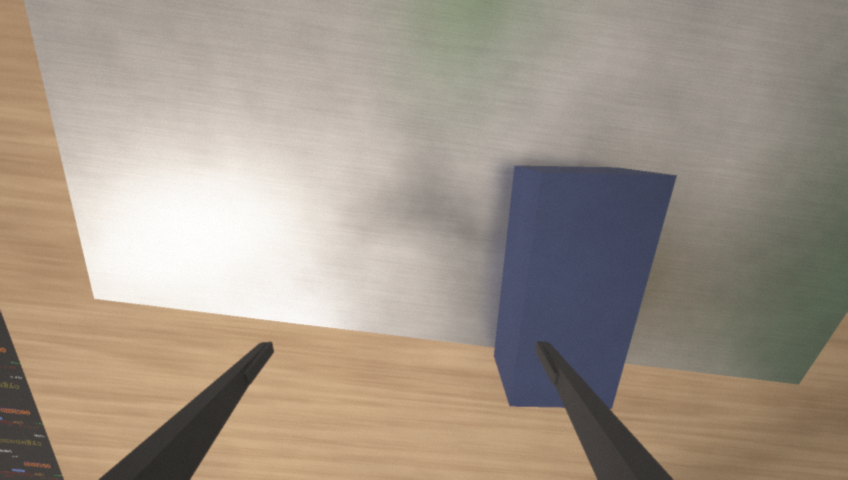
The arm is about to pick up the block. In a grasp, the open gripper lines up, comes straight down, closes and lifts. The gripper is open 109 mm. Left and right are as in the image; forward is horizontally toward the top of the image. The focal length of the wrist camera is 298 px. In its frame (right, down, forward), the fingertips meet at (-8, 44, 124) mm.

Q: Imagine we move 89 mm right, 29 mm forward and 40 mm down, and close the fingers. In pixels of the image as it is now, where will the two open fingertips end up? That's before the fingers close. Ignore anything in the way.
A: (475, 250) and (690, 249)

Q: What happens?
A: It's held firmly, and lifts cleanly.

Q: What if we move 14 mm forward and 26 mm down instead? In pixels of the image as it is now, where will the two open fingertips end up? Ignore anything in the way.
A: (294, 287) and (520, 286)

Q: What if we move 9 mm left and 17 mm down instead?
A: (271, 322) and (502, 322)

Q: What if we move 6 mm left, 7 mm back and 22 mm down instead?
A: (286, 329) and (506, 328)
